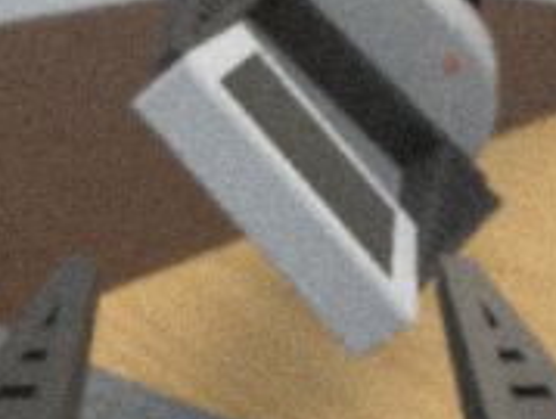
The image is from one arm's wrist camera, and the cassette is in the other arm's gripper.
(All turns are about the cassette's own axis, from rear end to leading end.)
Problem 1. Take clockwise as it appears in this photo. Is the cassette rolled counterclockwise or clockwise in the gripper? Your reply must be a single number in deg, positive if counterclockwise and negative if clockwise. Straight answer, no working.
-4

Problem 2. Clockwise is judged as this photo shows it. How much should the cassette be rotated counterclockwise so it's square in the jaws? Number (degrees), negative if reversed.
+4
